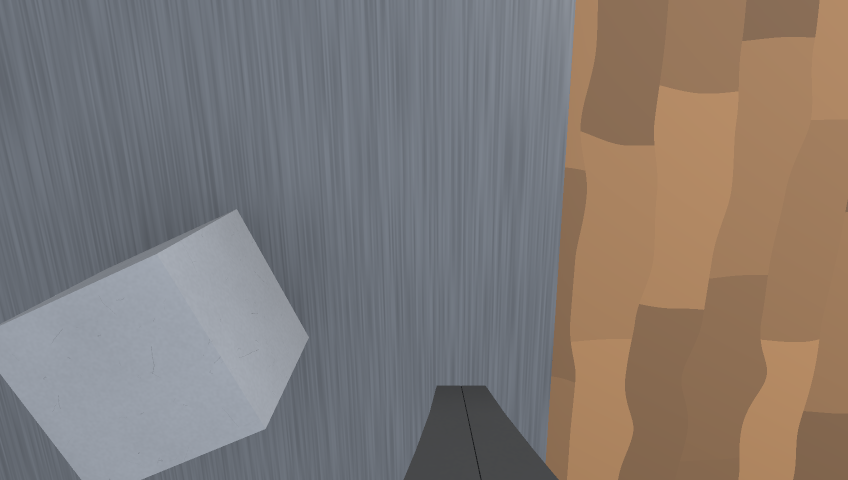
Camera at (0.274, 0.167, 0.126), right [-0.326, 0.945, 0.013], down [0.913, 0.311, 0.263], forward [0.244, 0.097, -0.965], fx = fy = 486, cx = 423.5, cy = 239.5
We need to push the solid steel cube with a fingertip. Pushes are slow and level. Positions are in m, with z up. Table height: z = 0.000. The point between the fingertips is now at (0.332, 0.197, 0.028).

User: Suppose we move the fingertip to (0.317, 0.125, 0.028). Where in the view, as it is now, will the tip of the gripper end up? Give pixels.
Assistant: (157, 242)

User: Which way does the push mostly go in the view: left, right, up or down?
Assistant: left

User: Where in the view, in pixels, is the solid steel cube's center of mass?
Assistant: (173, 337)

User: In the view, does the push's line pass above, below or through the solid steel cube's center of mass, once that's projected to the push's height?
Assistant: Above it

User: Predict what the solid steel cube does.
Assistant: It slides, and turns counterclockwise by about 25° (seen from above).
